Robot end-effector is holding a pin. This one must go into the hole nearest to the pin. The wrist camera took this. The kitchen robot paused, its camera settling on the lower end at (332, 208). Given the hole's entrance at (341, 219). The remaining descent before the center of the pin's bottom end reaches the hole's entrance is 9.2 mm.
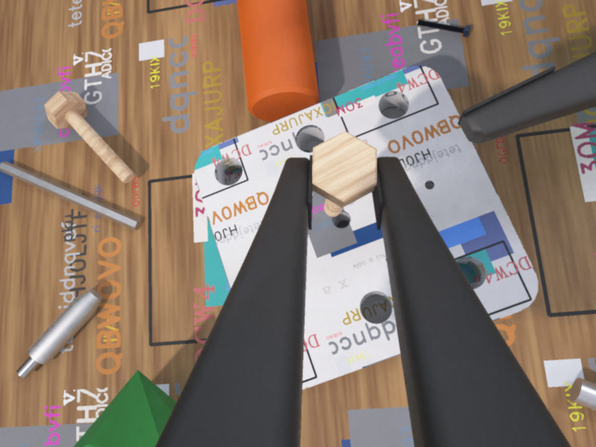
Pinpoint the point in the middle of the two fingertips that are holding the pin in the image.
(341, 168)
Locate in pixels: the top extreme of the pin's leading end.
(332, 201)
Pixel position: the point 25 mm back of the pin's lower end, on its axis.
(337, 192)
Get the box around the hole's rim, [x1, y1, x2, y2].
[332, 210, 350, 228]
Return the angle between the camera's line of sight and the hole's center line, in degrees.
13°
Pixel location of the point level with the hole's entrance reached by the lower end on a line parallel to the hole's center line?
(335, 214)
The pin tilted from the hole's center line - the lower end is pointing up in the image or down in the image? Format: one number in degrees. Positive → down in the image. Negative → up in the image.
-2
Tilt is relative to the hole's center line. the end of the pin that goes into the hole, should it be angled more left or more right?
right
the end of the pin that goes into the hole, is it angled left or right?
left
